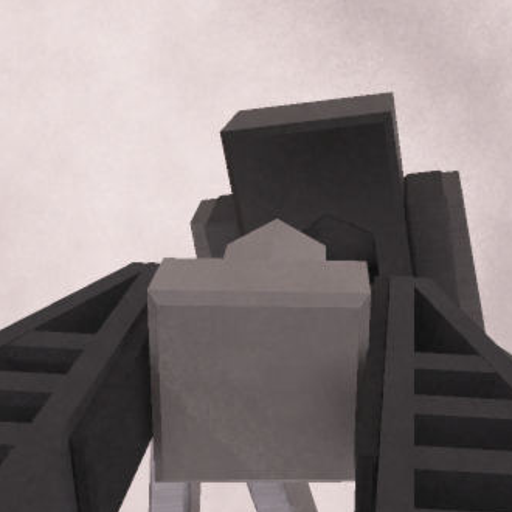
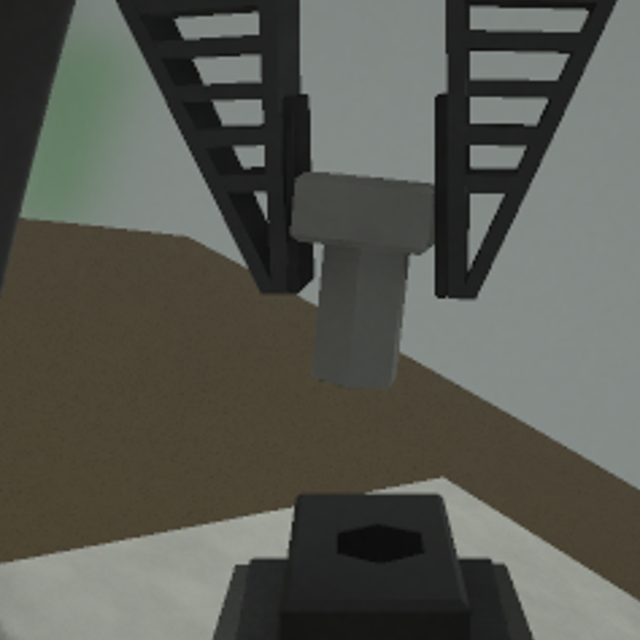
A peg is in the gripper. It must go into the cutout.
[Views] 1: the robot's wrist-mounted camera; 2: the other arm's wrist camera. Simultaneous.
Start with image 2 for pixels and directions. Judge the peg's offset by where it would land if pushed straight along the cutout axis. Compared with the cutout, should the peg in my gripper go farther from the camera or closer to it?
It should go closer to the camera.
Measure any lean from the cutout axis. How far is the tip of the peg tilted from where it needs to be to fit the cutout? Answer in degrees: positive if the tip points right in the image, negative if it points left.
-6°
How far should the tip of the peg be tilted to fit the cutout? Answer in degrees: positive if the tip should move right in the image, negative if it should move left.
+6°
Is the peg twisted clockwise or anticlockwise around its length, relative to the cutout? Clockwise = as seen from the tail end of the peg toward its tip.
Clockwise
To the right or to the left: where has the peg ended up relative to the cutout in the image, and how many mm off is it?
To the left, 4.0 mm
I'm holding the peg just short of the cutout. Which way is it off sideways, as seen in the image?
Left.
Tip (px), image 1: (276, 270)
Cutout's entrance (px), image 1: (333, 261)
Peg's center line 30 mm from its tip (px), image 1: (259, 390)
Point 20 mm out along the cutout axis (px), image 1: (320, 319)
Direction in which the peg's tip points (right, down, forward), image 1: [-0.07, -0.29, 0.95]
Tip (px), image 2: (354, 378)
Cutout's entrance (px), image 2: (379, 542)
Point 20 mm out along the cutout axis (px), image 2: (380, 417)
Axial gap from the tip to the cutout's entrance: 2.36 cm
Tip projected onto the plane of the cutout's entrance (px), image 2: (354, 519)
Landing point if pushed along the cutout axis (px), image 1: (299, 209)
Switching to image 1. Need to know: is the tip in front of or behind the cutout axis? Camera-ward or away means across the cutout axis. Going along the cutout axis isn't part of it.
In front
